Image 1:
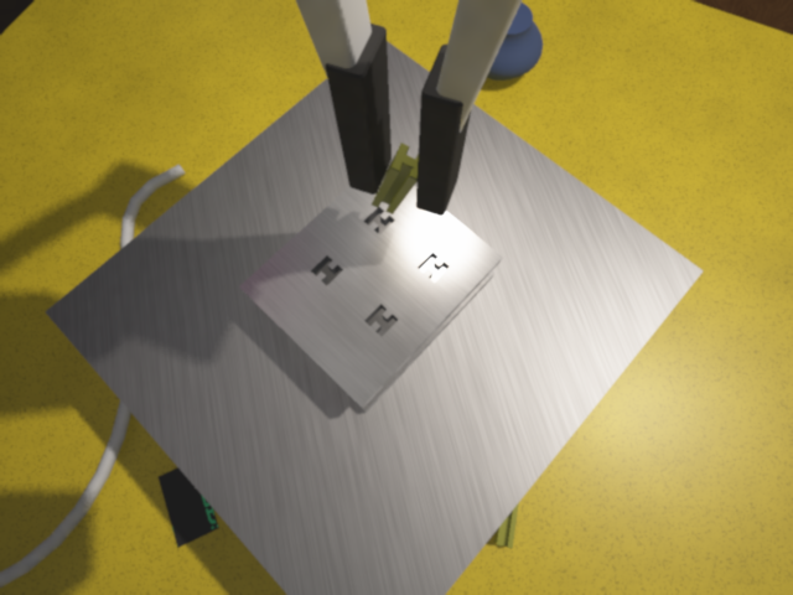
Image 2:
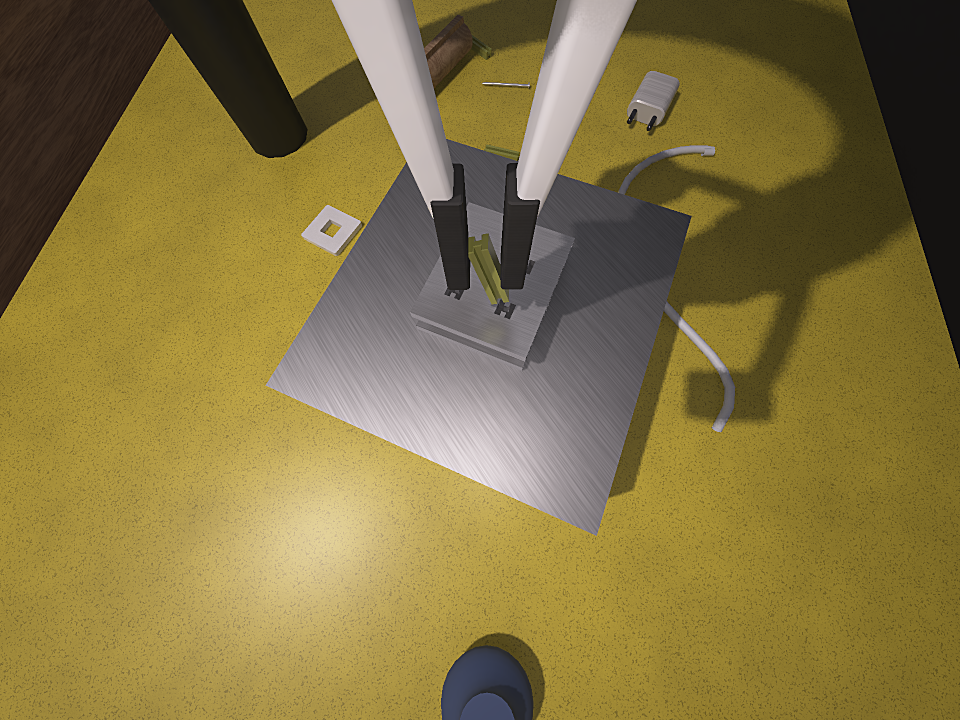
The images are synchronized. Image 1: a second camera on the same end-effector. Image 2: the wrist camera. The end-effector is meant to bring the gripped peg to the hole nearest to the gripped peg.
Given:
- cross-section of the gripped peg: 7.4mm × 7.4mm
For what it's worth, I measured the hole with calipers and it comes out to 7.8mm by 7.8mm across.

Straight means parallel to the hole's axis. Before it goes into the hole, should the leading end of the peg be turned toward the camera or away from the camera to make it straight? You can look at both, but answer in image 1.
toward
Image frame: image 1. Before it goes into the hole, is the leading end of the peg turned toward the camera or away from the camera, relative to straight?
away
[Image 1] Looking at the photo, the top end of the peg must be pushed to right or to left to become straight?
left
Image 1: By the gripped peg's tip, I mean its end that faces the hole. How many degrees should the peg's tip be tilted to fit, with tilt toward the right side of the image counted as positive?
12°
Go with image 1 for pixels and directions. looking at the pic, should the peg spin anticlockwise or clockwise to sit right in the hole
clockwise
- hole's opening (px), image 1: (379, 220)
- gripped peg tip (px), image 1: (386, 199)
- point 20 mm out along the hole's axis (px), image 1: (376, 189)
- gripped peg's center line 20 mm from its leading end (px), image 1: (399, 177)
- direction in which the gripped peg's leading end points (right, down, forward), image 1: [-0.21, 0.10, 0.97]
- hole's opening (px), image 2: (505, 309)
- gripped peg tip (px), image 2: (500, 296)
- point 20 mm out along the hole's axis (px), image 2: (507, 286)
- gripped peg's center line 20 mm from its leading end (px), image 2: (487, 265)
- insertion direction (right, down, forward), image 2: [0.02, 0.31, 0.95]
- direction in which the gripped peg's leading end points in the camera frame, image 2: [0.30, 0.41, 0.86]
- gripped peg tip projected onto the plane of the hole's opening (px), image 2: (499, 311)
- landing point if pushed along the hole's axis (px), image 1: (387, 220)
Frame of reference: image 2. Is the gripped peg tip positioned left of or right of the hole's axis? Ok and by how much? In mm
left, 2.5 mm
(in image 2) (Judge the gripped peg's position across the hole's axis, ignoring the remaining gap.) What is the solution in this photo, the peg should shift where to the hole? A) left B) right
B
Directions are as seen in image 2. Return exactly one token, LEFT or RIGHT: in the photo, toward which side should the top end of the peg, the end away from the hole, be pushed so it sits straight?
RIGHT
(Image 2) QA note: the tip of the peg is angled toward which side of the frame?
Right
